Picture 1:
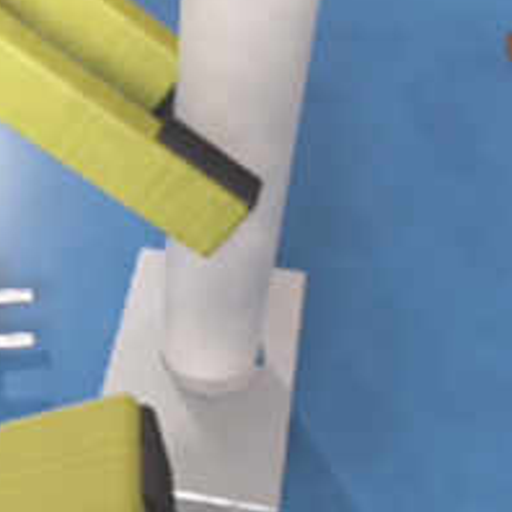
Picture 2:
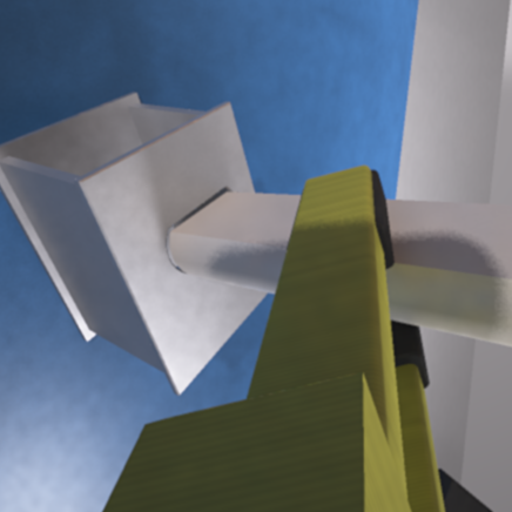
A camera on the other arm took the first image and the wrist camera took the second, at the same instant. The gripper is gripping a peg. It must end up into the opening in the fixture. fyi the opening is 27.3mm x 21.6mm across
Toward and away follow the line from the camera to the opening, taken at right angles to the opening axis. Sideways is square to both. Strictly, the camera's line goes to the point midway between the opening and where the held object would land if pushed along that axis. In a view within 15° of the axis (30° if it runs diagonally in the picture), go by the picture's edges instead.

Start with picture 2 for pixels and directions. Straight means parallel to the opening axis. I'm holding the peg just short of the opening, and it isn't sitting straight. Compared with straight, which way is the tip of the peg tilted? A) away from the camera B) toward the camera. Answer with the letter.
A
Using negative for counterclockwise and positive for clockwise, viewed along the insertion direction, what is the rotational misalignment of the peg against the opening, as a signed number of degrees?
+1.7°
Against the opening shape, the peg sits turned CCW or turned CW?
CW
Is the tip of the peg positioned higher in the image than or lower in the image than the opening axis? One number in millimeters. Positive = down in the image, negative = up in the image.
0.8
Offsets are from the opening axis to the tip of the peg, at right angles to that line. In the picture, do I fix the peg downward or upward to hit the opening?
Fix it upward in the picture.
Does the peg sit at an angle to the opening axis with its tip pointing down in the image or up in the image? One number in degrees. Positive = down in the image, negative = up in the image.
5.9
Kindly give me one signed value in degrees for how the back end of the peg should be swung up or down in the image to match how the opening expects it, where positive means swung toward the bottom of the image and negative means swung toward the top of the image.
+5.9°
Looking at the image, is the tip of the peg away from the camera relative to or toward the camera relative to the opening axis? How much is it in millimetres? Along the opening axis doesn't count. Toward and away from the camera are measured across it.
Toward, 0.7 mm
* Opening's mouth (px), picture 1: x=212, y=351
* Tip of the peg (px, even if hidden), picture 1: x=208, y=348
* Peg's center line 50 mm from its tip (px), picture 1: x=227, y=190
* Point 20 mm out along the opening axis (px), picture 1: x=218, y=304
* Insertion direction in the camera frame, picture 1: [-0.03, 0.59, 0.80]
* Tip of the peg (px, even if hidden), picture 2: x=207, y=230
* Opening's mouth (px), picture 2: x=206, y=227
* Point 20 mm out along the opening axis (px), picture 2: x=254, y=242
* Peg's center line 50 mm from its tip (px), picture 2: x=335, y=247
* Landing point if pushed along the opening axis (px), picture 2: x=203, y=229
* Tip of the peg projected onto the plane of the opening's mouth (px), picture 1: x=208, y=351
